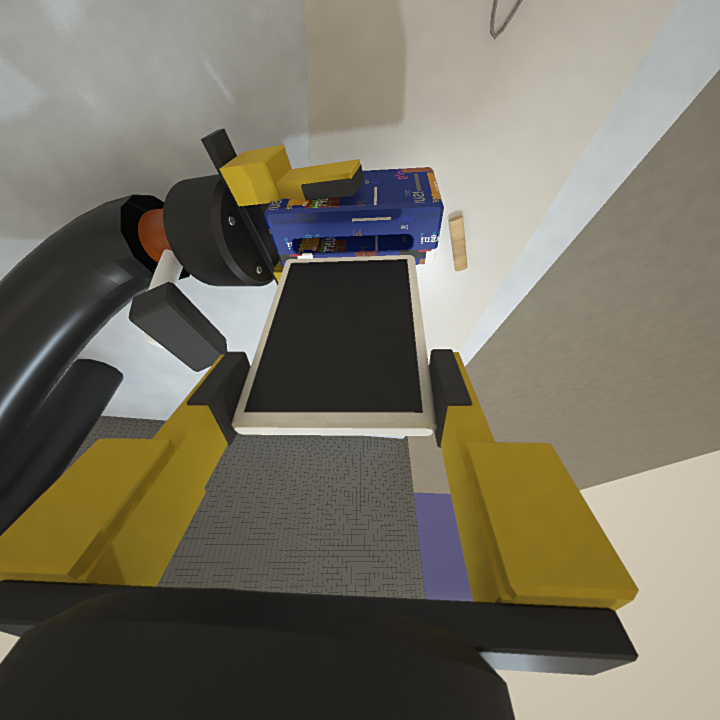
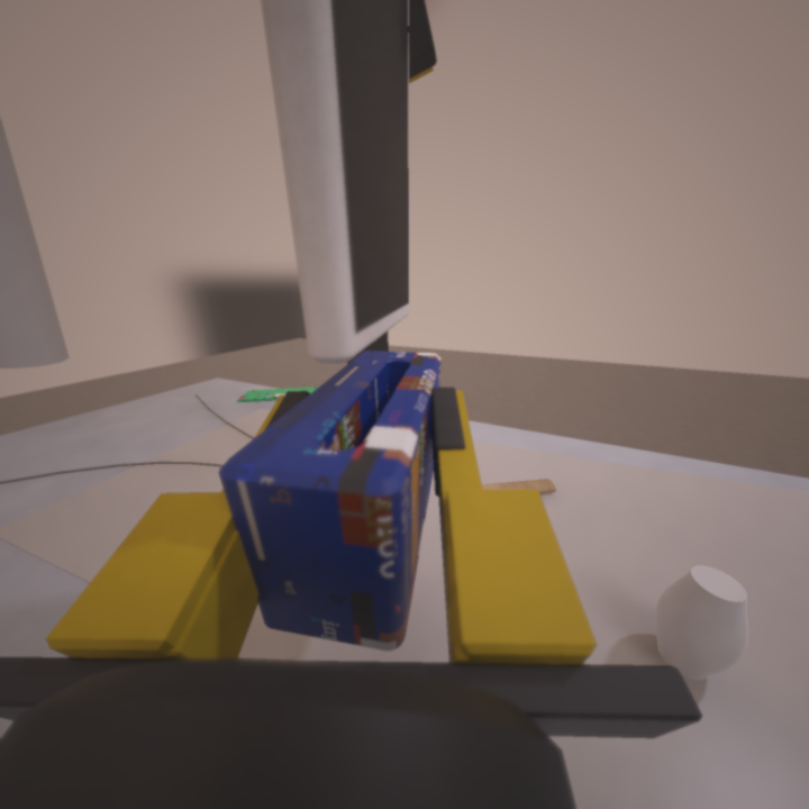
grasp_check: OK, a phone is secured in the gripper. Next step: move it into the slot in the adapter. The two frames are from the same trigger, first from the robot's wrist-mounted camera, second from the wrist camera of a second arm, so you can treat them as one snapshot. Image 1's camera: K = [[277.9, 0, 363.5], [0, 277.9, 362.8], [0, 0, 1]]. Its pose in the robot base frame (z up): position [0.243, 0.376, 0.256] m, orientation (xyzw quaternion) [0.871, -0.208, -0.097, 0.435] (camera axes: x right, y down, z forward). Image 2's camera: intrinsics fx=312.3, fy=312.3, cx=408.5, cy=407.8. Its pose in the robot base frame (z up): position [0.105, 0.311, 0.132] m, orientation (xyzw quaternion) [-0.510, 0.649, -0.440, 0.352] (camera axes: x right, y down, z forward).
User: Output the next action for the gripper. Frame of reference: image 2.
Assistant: It's lined up and straight, so push it straight in.
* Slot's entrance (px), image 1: [351, 244]
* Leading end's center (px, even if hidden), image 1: [349, 263]
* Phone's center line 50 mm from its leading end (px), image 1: [342, 329]
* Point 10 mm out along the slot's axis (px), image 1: [350, 254]
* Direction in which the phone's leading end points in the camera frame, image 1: [0.03, -0.81, 0.59]
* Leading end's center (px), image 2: [375, 331]
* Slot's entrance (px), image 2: [378, 389]
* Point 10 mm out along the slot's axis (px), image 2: [377, 358]
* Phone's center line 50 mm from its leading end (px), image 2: [365, 106]
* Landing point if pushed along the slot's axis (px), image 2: [378, 389]
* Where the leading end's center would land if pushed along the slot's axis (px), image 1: [351, 244]

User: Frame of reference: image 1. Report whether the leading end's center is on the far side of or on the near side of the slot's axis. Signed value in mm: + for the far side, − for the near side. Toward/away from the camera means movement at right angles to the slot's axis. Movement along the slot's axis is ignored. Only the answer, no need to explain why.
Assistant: 0.0
